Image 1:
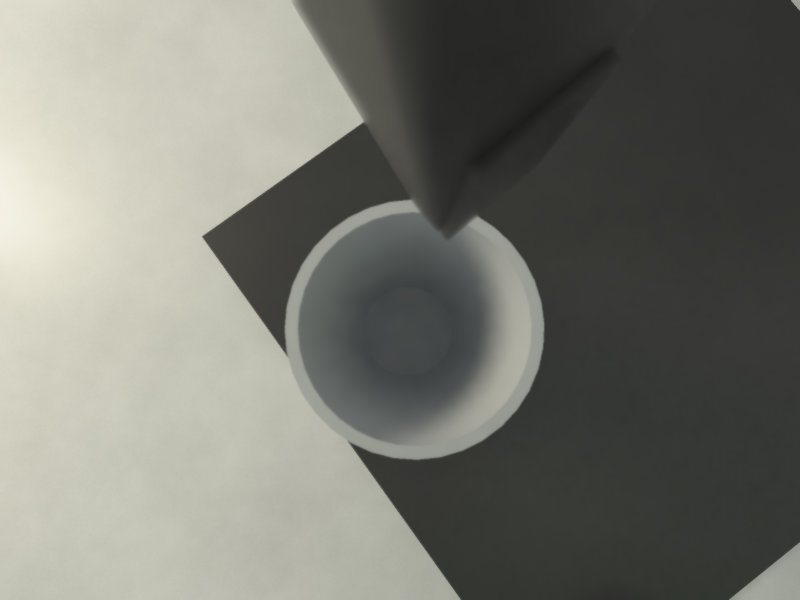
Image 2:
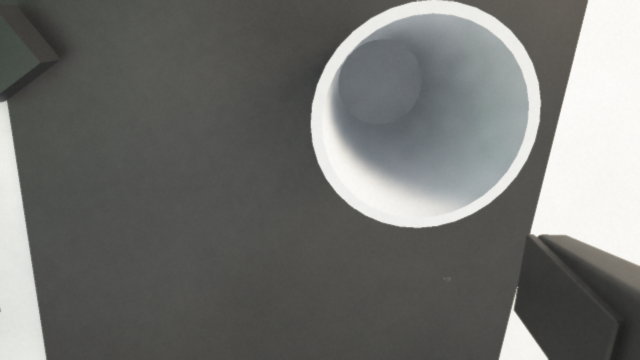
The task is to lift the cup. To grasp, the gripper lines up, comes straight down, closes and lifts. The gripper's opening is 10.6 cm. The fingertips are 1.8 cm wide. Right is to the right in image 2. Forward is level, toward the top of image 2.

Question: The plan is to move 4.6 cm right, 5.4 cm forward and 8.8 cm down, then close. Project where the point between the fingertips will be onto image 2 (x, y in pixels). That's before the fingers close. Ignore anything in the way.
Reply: [412, 2]

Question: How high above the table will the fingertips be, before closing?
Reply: 7.0 cm

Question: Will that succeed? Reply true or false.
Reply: false
